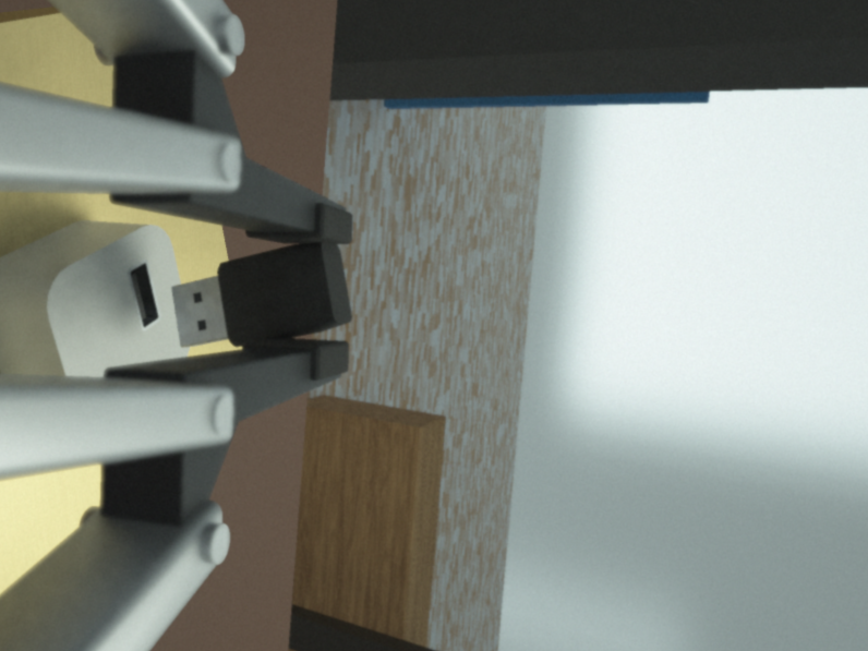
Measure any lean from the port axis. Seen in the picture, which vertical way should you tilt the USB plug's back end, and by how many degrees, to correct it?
Down, 17°
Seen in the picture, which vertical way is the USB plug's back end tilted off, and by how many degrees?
Up, 17°
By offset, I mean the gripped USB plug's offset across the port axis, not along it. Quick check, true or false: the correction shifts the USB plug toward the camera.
True
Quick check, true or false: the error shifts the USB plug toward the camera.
False
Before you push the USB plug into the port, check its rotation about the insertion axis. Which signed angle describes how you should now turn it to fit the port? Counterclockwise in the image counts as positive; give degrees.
+26°
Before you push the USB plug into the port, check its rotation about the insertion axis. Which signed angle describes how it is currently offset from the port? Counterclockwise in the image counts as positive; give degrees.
-26°
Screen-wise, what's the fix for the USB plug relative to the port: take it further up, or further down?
Take it further up on the screen.
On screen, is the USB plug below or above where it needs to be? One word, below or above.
below
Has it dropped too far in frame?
Yes
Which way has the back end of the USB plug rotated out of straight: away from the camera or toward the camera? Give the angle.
Away from the camera, 3°
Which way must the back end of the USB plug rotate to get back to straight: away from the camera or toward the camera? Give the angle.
Toward the camera, 3°
